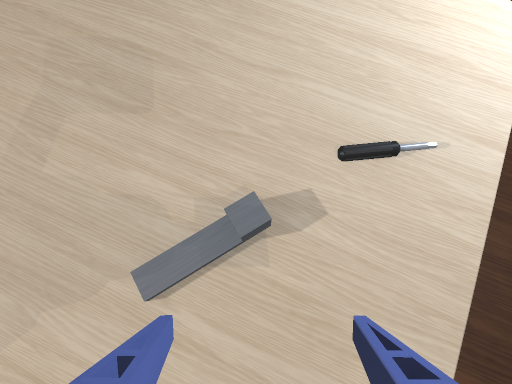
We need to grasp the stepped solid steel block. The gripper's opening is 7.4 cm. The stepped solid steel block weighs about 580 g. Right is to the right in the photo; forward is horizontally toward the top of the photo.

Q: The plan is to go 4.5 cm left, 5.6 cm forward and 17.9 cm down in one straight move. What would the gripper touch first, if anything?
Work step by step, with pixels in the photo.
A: Path of the gripper's tip: (262, 327) to (218, 244)
Height above the table: 17.2 cm to -0.7 cm
After 17.1 cm, a finger hits the stepped solid steel block at (182, 253).
Answer: The stepped solid steel block
